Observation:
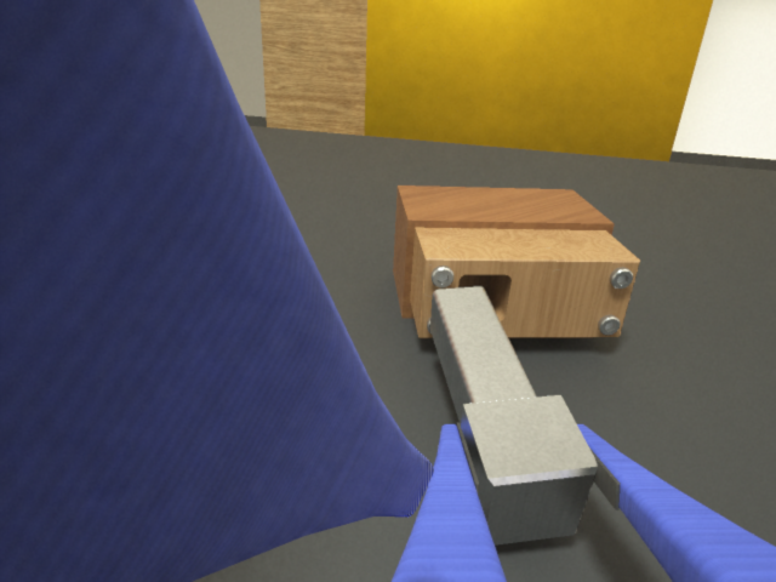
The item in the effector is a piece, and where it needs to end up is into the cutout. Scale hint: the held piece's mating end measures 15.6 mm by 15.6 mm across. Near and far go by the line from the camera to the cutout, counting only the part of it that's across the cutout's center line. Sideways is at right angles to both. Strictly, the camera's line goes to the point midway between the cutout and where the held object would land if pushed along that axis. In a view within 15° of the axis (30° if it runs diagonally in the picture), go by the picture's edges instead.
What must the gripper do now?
Swing the piece's back end 8° toward the viewer, pivoting on its tip. Twist it 3° clockwise, as seen from its back end. Shift the piece 8.6 mm to the right and 5.7 mm away from the viewer. Then slide it straight in.
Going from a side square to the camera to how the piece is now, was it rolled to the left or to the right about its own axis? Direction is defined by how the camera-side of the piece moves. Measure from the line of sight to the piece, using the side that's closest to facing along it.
Right
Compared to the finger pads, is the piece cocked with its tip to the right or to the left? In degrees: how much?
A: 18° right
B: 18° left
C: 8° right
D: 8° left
D
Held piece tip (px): (457, 309)
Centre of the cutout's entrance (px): (483, 298)
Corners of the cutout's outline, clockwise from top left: (459, 274), (512, 274), (504, 321), (454, 321)
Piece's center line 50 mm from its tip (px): (508, 440)
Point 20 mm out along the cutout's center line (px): (498, 331)
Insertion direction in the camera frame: [-0.09, -0.47, 0.88]
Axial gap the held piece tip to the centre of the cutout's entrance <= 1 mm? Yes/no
No
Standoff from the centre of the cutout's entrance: 9.8 mm
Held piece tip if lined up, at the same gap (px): (490, 313)
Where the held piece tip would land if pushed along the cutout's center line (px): (451, 294)
